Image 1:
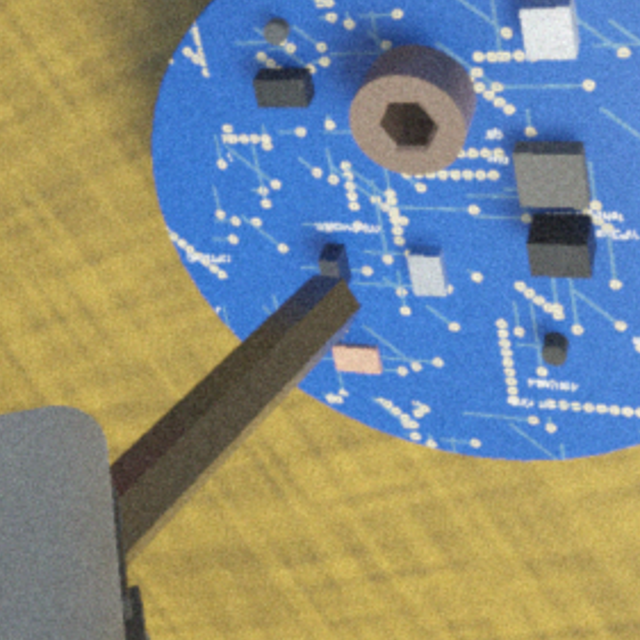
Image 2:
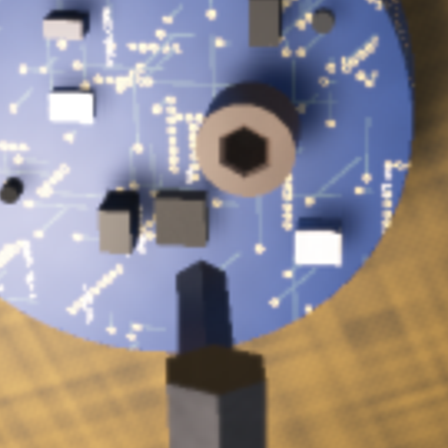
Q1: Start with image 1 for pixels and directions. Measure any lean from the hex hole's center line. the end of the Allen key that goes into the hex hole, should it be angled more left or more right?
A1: left

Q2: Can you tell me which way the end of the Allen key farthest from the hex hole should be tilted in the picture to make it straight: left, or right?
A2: Right

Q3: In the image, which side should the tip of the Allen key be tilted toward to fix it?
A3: Left

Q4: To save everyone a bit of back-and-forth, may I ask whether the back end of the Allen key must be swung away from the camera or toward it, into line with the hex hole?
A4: Away
